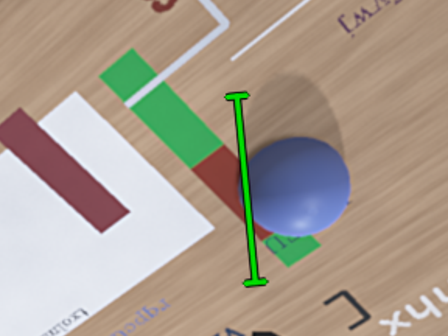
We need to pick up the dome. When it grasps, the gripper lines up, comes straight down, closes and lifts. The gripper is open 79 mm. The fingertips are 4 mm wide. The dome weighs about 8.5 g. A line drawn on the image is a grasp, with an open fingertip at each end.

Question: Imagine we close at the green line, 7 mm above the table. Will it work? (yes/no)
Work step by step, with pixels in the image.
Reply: Open fingertips: (236, 96) and (255, 282)
Way in: clear.
The fingers overlap it by 3 mm from their tips.
They only catch its edge, so the first finger pushes it aside.
Answer: no
